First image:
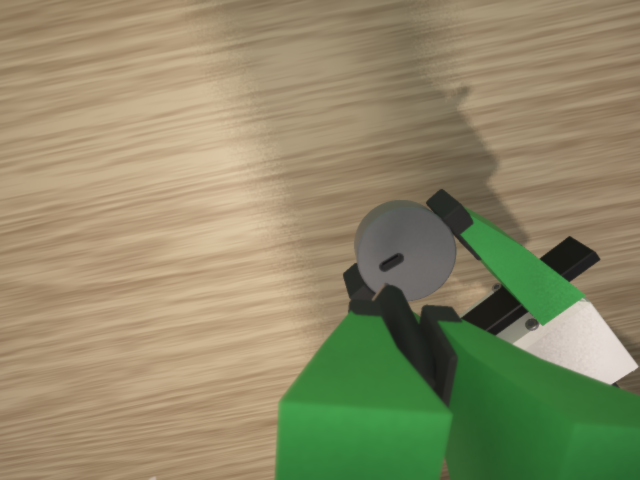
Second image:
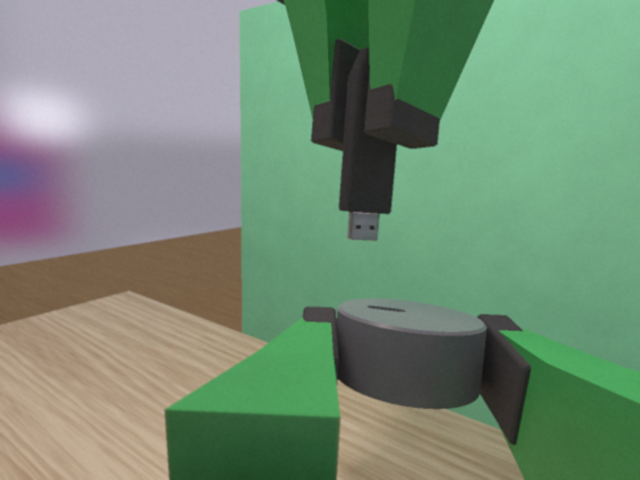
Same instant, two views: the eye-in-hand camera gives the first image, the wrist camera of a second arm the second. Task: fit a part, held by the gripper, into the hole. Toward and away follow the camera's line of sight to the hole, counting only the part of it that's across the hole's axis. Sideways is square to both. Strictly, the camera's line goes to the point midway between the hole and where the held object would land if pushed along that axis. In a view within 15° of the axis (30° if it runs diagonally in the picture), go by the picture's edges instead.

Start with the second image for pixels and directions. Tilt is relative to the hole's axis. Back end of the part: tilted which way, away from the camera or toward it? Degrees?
Toward the camera, 4°
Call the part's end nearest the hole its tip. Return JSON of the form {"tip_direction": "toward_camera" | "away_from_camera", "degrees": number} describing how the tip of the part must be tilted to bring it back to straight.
{"tip_direction": "toward_camera", "degrees": 4}
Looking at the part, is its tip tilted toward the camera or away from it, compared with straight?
away
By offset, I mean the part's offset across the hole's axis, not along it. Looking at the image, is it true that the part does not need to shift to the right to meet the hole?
No
